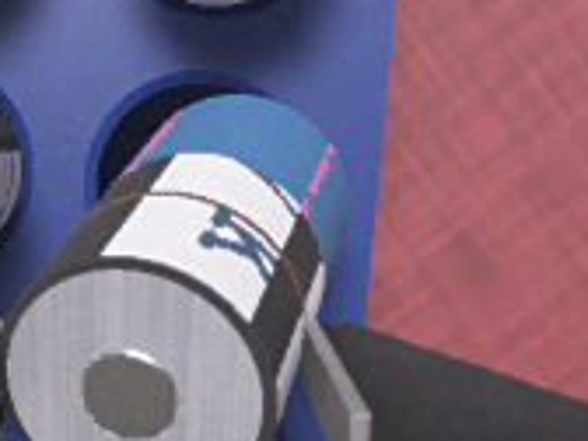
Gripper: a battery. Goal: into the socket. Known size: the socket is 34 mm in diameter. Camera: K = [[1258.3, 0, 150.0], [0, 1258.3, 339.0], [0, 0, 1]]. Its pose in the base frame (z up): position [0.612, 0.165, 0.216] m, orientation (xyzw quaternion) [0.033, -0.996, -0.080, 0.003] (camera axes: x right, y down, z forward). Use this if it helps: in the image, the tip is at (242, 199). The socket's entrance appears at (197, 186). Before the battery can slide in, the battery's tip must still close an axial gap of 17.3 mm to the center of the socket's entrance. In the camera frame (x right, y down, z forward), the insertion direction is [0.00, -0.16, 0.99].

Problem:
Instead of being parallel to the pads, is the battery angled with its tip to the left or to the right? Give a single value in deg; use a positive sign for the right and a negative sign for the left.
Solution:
15.3

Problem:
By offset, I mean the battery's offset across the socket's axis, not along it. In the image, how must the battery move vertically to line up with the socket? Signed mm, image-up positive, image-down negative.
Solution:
+1 mm

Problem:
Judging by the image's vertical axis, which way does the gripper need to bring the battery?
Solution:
Up

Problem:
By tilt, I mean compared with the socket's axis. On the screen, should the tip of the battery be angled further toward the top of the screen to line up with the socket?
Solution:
No

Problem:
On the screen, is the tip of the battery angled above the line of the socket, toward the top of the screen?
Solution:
Yes

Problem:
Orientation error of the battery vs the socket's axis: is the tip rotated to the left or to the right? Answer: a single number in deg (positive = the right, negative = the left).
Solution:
15.3

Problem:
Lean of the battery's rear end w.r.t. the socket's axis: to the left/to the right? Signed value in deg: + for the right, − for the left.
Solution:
-15.3

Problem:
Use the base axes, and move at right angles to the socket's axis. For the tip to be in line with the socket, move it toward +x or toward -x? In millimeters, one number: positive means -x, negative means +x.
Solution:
-6

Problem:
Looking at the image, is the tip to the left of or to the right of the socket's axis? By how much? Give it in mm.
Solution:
Right, 6 mm

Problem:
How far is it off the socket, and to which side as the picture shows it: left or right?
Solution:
6 mm to the right

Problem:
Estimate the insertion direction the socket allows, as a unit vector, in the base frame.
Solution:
[0.00, 0.00, -1.00]

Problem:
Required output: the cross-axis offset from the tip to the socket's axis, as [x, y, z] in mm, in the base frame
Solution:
[6.3, -0.8, 0.0]

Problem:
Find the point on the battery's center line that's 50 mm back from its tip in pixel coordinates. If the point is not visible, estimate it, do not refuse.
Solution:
(157, 347)

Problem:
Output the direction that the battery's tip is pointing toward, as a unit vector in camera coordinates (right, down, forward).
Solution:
[0.26, -0.45, 0.85]

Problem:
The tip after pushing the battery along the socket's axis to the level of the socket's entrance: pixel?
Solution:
(234, 194)

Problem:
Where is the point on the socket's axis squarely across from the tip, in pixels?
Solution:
(201, 190)
